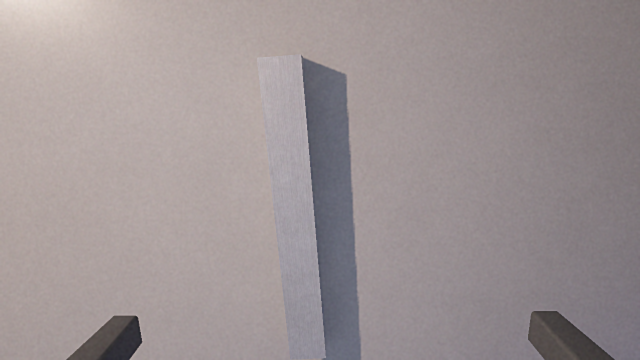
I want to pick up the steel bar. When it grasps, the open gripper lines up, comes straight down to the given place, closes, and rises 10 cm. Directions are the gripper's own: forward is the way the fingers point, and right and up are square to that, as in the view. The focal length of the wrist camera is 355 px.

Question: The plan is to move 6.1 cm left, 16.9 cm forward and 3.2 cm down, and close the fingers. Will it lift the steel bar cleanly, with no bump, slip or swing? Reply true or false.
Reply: true

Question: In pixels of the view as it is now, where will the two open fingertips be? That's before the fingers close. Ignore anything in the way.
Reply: (181, 222) and (319, 220)

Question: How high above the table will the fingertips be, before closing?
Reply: 0.6 cm

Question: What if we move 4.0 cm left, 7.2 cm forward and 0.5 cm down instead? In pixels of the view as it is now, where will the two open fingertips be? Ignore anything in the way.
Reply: (135, 241) and (357, 238)

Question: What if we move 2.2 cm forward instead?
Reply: (173, 286) and (492, 282)
